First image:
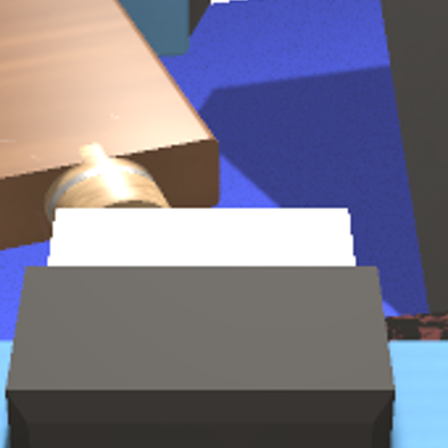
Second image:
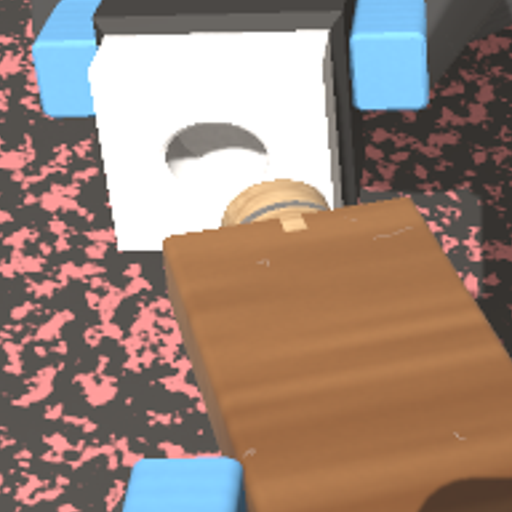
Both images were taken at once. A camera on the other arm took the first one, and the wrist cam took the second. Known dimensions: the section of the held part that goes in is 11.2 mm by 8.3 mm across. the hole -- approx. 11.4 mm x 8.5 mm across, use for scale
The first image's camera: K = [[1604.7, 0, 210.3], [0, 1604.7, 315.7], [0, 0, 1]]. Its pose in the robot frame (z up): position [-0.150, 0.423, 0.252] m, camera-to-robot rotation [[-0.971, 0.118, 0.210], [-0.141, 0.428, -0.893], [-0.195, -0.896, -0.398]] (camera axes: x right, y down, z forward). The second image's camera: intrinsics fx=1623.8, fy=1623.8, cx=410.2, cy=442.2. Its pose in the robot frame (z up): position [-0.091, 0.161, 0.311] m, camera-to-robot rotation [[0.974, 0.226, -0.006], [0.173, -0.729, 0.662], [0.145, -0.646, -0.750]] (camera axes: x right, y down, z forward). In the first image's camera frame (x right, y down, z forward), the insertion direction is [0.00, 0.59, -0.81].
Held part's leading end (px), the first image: (122, 237)
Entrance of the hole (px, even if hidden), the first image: (202, 313)
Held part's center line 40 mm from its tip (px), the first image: (22, 58)
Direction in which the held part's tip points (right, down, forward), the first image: [0.32, 0.55, -0.77]
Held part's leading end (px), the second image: (274, 214)
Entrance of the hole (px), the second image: (216, 161)
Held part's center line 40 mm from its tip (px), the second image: (380, 437)
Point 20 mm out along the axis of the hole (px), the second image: (188, 255)
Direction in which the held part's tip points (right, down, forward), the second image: [-0.29, -0.57, 0.77]
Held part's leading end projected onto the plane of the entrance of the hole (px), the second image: (286, 159)
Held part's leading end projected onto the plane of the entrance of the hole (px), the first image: (116, 312)
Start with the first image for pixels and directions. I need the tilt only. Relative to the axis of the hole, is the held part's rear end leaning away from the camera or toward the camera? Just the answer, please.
Away
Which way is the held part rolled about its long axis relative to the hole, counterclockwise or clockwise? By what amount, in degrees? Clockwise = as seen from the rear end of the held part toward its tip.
Clockwise, 1 deg
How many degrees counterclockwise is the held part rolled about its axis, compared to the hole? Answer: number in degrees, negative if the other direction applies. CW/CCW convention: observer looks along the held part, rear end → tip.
-1
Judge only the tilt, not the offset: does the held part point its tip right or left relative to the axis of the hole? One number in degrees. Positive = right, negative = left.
+19
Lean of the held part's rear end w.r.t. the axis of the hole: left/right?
Left
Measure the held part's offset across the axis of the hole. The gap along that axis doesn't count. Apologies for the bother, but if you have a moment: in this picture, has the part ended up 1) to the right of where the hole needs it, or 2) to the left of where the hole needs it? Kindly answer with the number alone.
2
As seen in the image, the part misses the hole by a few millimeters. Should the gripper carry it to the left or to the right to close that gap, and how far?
To the right, 7.6 mm
